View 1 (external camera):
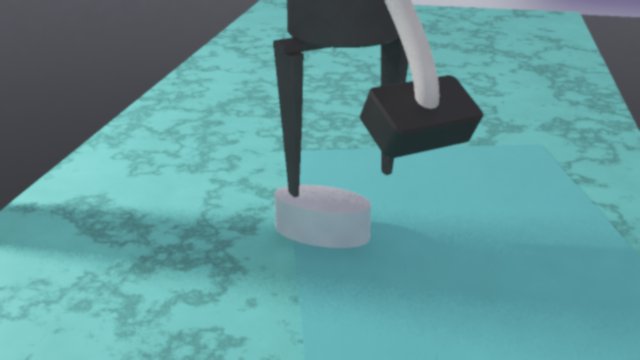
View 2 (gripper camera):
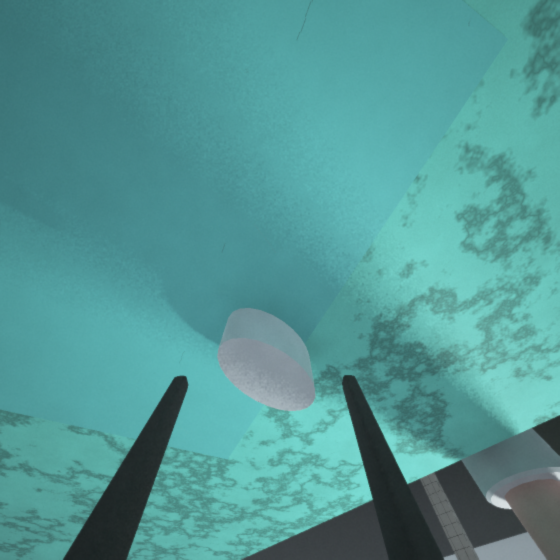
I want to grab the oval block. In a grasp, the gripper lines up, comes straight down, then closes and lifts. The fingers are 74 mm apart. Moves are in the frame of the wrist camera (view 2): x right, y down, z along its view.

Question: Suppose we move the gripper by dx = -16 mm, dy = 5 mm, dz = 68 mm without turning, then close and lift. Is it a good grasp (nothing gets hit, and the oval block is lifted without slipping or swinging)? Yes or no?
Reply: No
